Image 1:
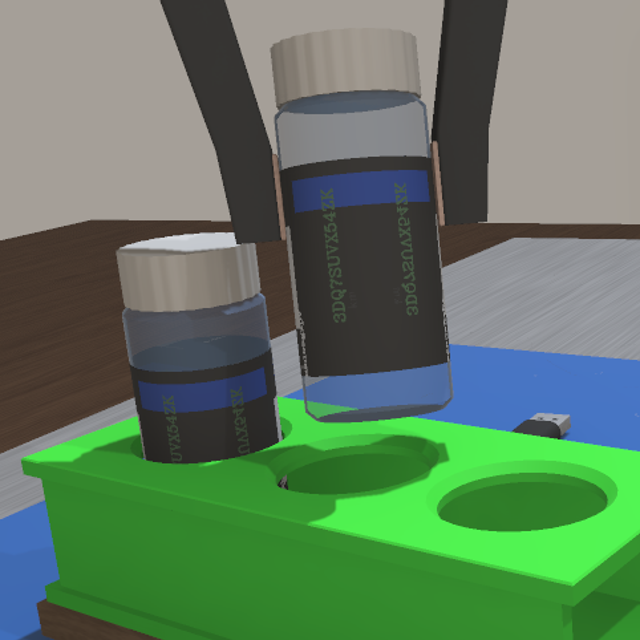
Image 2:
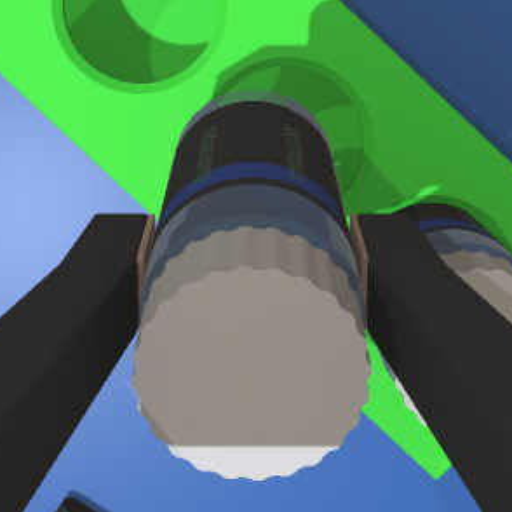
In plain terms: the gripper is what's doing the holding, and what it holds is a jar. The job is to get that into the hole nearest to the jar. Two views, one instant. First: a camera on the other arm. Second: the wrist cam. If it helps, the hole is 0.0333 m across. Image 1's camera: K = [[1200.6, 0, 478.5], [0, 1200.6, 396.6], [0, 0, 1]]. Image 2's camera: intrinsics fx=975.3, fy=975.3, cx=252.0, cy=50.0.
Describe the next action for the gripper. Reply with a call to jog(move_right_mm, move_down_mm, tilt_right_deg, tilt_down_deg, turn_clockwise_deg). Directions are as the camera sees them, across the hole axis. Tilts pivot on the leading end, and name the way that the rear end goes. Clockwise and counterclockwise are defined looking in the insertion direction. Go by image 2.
jog(7.1, -2.3, 0, -11, 0)

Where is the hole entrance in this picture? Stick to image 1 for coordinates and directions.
(352, 462)

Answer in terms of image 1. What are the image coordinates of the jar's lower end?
(380, 413)

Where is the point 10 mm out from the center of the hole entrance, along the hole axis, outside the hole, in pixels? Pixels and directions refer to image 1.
(348, 417)

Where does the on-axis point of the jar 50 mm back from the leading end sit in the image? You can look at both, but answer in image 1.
(357, 178)

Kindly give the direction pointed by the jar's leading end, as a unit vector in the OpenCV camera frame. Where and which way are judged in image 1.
[0.09, 0.99, 0.10]

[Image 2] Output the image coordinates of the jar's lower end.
(253, 162)

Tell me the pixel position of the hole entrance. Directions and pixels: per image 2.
(286, 144)

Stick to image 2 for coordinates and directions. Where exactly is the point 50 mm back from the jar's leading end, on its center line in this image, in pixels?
(252, 275)

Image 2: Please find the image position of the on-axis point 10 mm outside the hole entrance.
(288, 151)

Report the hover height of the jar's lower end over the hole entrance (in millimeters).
9.5 mm

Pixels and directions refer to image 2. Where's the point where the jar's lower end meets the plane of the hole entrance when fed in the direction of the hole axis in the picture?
(253, 155)

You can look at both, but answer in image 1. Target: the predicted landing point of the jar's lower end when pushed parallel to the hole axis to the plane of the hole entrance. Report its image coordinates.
(384, 454)
